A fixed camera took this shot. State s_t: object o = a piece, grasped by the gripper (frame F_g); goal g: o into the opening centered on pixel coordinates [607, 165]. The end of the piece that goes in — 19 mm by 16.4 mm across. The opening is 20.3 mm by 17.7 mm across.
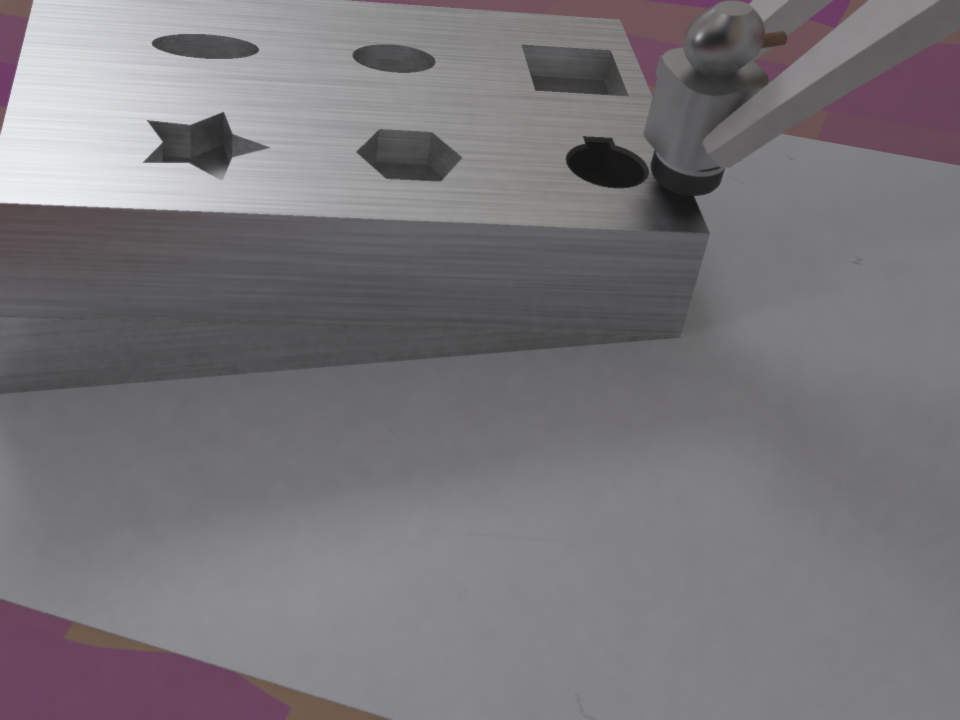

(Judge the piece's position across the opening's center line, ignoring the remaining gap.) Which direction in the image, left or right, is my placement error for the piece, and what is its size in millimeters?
Right, 17.7 mm
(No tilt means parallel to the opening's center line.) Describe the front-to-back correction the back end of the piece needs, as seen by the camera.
Leaning away from the camera
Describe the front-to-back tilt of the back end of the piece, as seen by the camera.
Leaning toward the camera
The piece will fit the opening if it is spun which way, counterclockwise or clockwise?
clockwise
